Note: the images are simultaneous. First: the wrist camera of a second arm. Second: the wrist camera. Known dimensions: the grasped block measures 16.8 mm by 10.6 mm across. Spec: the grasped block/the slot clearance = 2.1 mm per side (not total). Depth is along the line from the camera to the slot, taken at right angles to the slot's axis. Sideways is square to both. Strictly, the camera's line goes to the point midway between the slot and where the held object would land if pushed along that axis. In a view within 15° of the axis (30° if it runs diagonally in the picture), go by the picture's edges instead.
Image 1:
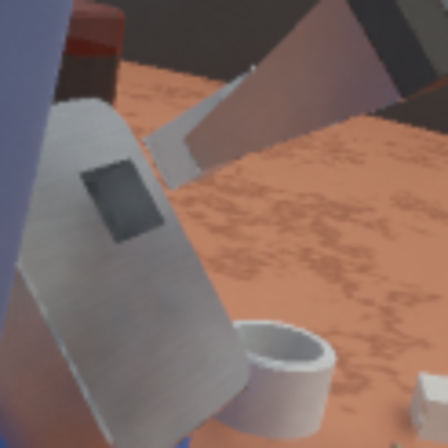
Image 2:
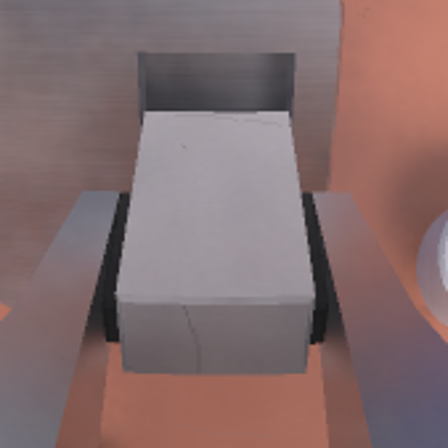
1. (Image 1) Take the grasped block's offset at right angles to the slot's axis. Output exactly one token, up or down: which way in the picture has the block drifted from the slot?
up

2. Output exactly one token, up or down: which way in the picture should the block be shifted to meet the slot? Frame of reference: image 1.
down
